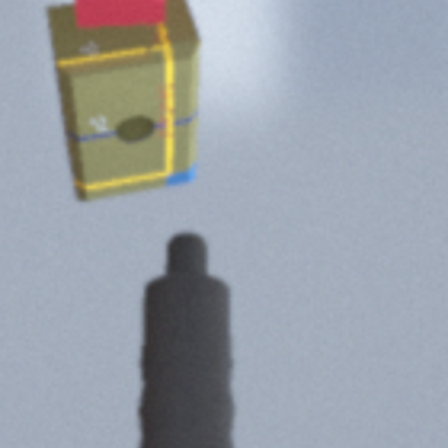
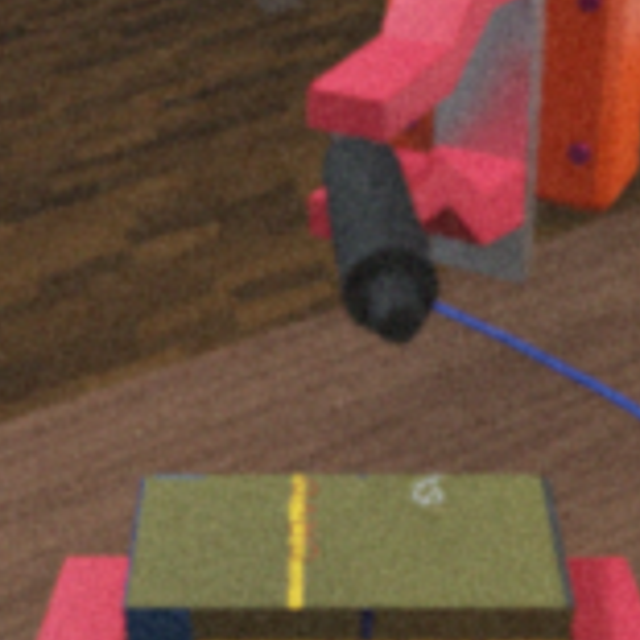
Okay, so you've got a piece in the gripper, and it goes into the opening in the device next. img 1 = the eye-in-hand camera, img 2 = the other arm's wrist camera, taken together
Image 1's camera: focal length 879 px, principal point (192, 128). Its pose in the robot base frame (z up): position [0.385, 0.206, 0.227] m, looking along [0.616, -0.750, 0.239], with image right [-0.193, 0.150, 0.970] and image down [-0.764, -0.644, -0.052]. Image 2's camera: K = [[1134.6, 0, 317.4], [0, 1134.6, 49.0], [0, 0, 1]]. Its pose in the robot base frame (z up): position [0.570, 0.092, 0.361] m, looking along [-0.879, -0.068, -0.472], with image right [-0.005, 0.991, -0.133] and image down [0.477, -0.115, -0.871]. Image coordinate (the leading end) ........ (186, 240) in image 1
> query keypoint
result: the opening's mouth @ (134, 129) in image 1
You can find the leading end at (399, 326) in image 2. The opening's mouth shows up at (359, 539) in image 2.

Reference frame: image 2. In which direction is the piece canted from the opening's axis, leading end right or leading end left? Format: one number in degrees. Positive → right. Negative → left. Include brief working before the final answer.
Leading end at (399, 326)
50 mm back along its center line: (361, 170)
If it were straight, that would be at (380, 110)
The difference has a component of 23.1 px left
At about 5.92 px/mm, that's 23.1 / 5.92 = 3.9 mm
Its rear end leans asin(3.9 / 50) = 4° that way, so its leading end points right
Final answer: +4
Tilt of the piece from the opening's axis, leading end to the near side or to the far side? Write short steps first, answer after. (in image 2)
Leading end at (399, 326)
50 mm back along its center line: (361, 170)
If it were straight, that would be at (380, 110)
The difference has a component of 54.2 px to the far side
At about 4.84 px/mm, that's 54.2 / 4.84 = 11.2 mm
Its rear end leans asin(11.2 / 50) = 13° that way, so its leading end points to the near side
Final answer: Near side
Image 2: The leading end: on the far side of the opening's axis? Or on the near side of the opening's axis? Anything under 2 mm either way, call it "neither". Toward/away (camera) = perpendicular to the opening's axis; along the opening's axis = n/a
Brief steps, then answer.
Image 2: leading end at (399, 326), opening at (359, 539)
Image 1: leading end at (186, 240), opening at (134, 129)
Let g be the gap along the axis, d the offset away from image 2's camera, and s the offset to the right in image 2
s ≈ 6.2 mm
In image 2 it looks 25.1 mm out along the axis: 0.81 g - 0.59 d + 0.02 s = 25.1
In image 1 it looks 3.7 mm across the axis (right is positive): -0.98 d + 0.19 s = 3.7
Solving: g = 29.0 mm, d = -2.6 mm
Final answer: Near side
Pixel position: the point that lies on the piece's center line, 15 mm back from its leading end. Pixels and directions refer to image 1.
(186, 329)
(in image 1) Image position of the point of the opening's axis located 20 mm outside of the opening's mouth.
(157, 218)
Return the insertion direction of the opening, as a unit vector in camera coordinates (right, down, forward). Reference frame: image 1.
[-0.23, -0.76, 0.61]
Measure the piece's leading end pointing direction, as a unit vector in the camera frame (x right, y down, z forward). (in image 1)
[0.00, -0.82, 0.58]
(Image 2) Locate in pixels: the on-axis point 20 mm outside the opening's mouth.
(354, 396)
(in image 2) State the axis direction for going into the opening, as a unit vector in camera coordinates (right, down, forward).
[0.00, 0.51, -0.86]
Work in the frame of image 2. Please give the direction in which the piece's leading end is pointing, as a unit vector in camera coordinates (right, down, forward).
[0.06, 0.30, -0.95]
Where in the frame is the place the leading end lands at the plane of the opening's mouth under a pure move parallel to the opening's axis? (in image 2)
(416, 521)
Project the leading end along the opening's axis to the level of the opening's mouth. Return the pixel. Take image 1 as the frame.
(150, 106)
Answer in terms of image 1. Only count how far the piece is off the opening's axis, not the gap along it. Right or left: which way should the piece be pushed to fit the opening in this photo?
It should be pushed to the left.
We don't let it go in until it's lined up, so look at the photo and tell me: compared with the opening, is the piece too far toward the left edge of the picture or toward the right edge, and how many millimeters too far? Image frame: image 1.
Toward the right edge, 3.8 mm
